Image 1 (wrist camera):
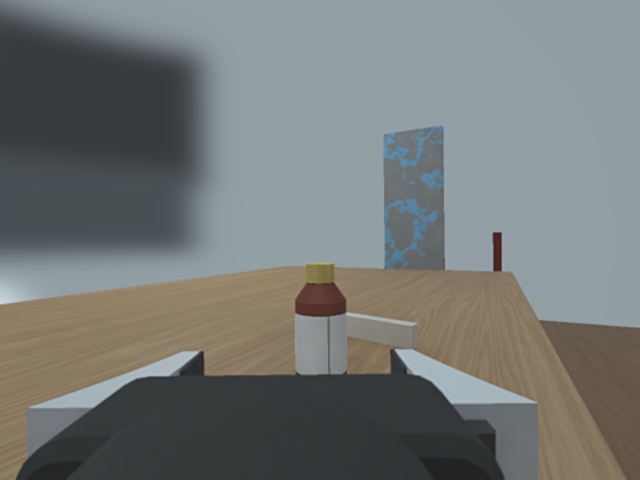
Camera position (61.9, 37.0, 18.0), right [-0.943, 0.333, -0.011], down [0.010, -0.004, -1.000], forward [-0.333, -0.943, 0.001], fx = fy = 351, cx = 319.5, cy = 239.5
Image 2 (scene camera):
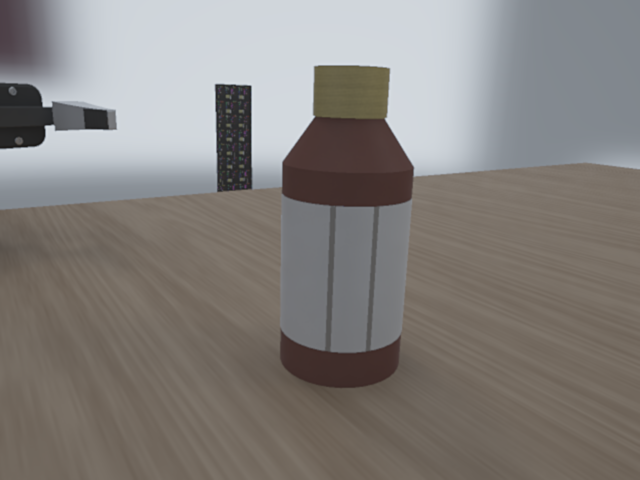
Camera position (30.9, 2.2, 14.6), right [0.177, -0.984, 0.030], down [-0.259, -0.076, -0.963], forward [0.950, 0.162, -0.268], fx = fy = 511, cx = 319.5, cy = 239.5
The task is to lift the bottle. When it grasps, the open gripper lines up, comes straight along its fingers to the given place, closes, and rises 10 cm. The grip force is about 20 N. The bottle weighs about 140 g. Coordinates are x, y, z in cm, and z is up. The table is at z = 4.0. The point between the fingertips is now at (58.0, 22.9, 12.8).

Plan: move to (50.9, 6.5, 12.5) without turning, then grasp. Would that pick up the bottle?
No
